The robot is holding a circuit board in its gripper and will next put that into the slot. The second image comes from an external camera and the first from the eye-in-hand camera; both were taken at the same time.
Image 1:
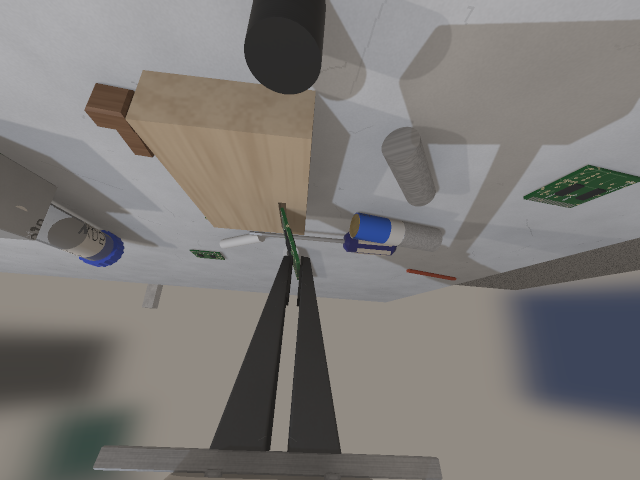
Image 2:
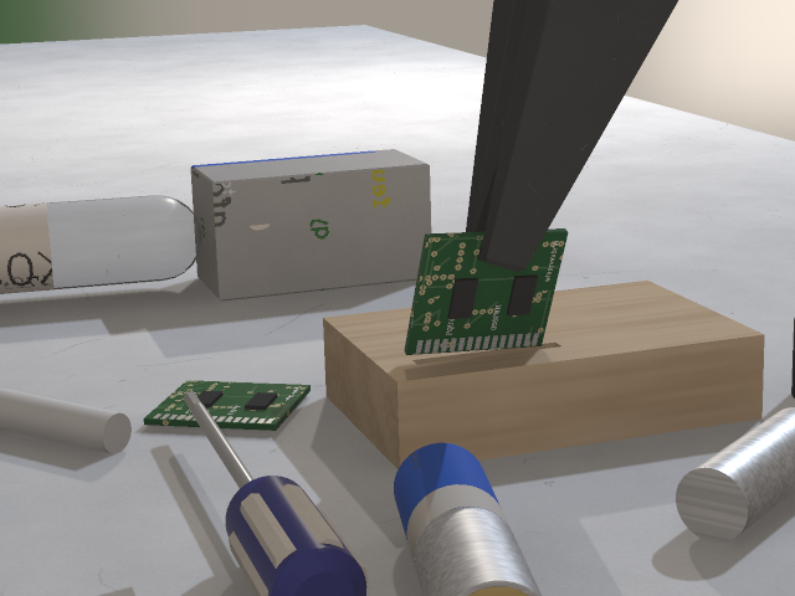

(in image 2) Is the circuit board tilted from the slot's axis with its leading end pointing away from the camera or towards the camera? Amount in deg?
19 degrees away
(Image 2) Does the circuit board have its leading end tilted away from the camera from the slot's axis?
Yes
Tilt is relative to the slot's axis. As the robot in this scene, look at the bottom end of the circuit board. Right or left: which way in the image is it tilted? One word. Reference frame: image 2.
left
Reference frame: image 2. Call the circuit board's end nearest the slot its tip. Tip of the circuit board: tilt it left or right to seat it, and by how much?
Right by 11°
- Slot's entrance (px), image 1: [283, 217]
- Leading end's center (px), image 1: [283, 221]
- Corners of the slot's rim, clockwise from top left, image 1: [277, 202], [285, 203], [288, 229], [282, 228]
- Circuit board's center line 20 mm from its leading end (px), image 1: [293, 253]
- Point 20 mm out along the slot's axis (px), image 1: [279, 251]
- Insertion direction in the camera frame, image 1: [0.06, -0.95, 0.30]
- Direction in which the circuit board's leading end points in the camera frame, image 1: [-0.30, -0.90, 0.31]
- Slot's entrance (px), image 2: [487, 353]
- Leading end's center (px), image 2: [473, 349]
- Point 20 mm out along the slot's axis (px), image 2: [486, 267]
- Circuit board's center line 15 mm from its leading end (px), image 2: [485, 294]
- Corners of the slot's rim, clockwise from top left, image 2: [412, 360], [555, 342], [562, 346], [417, 364]
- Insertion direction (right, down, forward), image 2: [0.03, 0.97, 0.25]
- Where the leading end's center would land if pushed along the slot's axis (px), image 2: [473, 354]
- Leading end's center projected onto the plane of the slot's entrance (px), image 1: [283, 219]
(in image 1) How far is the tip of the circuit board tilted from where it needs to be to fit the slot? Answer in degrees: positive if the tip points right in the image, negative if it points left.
-21°
